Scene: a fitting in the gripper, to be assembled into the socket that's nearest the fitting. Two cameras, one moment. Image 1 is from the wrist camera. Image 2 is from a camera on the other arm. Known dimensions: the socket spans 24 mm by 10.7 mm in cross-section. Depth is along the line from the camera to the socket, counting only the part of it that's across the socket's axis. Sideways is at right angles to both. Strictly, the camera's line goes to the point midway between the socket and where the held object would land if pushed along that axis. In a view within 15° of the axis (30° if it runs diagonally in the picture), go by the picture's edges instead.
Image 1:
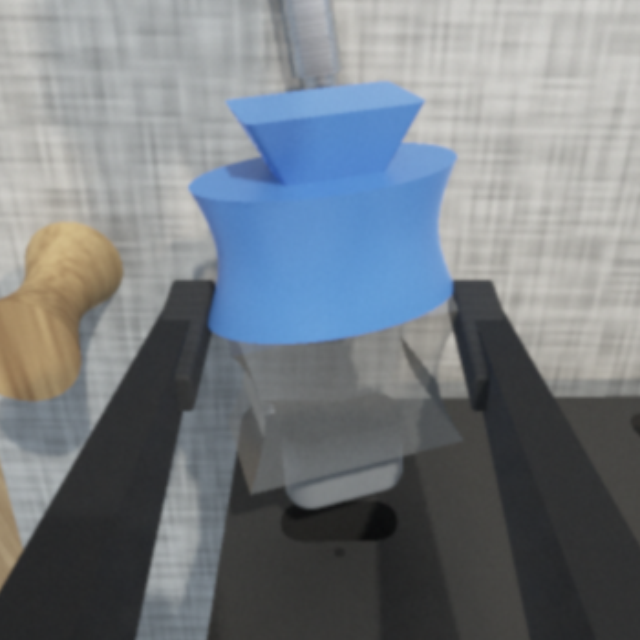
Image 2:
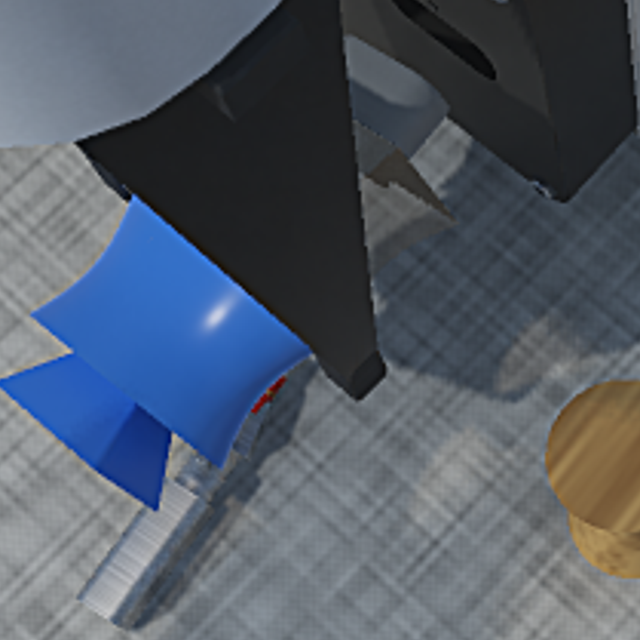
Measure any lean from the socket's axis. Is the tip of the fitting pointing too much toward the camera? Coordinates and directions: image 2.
Yes
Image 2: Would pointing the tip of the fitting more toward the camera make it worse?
Yes
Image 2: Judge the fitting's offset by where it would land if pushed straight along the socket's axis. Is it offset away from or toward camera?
Away
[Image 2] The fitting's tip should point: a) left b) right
b
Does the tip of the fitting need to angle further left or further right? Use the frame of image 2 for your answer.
Further right
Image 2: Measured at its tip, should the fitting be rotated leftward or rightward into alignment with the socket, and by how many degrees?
Rightward, 3°
